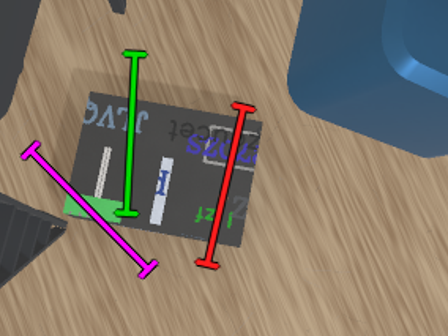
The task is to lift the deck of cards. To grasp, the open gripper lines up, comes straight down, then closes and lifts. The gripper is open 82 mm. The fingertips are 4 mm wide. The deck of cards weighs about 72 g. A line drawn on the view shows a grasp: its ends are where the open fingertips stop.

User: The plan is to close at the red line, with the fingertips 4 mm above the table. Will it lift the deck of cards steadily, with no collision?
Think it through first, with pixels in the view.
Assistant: Open fingertips: (207, 264) and (243, 107)
Way in: clear.
The fingers overlap it by 13 mm from their tips.
Width at the pads: 60 mm
Once gripped, the pads press on it head-on.
Weight: about 72 g
Center of mass: (166, 170), 30 mm horizontally from the middle of where it's gripped
The pads can hold that.
Answer: Yes
